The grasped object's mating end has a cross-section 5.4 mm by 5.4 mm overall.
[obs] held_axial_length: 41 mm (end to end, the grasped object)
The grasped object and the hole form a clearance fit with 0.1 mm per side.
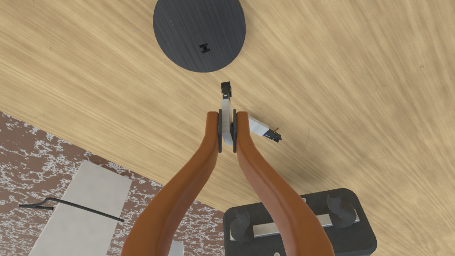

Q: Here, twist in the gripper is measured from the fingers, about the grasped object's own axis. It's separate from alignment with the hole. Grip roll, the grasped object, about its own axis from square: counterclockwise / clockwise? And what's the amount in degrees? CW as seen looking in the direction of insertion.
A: Can't tell exactly from this view: probably between 3° clockwise and 27° counterclockwise. I'd look again from closer, or from another side.
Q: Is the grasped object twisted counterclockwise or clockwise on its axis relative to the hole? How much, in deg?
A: Unclear from this view: somewhere between 32° clockwise and 2° clockwise. I'd look again from closer, or from another side.
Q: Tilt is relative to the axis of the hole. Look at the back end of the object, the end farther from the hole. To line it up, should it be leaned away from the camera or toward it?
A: Toward it
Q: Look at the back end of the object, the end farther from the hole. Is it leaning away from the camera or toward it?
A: Away
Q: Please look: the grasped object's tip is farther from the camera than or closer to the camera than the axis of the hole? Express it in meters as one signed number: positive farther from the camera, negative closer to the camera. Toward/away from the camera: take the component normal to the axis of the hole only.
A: 0.0109
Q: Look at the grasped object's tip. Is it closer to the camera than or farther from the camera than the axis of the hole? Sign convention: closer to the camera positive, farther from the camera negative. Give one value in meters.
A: -0.0109
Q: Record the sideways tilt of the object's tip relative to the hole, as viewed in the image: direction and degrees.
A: Left, 2°
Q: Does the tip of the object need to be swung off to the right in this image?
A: Yes.
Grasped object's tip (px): (226, 85)
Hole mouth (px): (204, 48)
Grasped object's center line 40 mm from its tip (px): (227, 137)
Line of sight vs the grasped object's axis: 42°
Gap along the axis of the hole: 0.0249 m
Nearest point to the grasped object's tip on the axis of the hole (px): (201, 66)
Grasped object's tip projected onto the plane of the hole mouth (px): (226, 65)
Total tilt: 9°
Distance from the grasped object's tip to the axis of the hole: 0.0190 m
